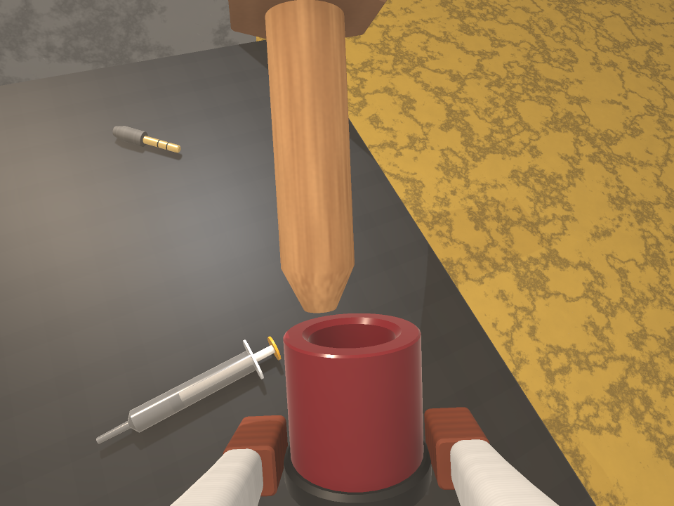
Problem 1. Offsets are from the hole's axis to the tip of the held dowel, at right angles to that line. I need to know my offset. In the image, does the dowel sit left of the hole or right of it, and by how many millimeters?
Left of it, 6 mm
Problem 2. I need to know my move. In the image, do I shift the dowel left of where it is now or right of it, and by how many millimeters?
Right of it, 6 mm
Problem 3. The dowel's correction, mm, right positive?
6 mm
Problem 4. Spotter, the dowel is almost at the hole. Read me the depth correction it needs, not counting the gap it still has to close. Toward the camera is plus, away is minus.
-2 mm
